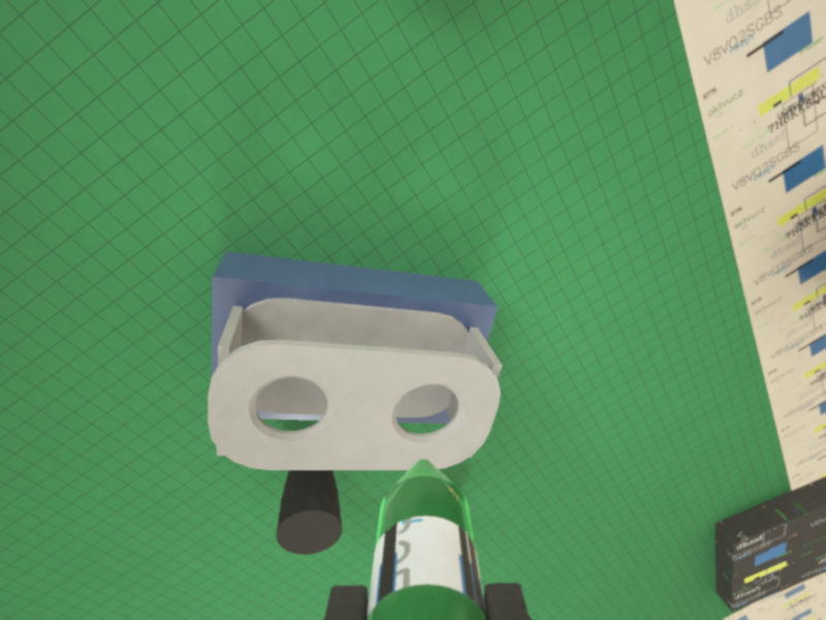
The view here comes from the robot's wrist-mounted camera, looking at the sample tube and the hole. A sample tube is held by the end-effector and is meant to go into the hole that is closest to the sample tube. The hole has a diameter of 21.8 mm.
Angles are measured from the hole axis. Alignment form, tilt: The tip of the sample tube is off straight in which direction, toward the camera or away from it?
The tip is off straight by 14° away from the camera.
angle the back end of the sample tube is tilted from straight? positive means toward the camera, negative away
+14°
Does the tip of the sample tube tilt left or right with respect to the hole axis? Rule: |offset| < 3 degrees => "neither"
Right
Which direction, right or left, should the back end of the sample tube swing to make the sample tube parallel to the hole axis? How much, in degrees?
Right, 8 degrees
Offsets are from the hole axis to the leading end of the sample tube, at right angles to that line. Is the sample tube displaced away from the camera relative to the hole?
No
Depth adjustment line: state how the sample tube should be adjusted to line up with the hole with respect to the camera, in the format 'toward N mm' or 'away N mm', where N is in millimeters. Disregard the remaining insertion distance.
away 5 mm
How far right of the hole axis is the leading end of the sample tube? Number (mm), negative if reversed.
-6
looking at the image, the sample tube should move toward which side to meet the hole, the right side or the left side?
the right side
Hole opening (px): (428, 414)
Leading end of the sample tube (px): (423, 467)
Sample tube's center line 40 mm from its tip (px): (425, 591)
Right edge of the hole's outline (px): (459, 404)
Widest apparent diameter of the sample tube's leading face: 19 px
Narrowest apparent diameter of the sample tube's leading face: 17 px
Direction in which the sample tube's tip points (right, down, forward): [0.00, -0.27, 0.96]
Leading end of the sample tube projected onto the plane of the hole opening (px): (407, 408)
